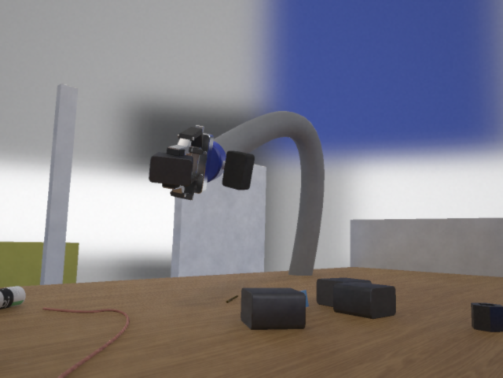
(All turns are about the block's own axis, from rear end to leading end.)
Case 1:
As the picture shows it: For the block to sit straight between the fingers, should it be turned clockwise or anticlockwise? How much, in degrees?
Clockwise, 2 deg
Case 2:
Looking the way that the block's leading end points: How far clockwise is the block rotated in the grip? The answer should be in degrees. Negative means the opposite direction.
2
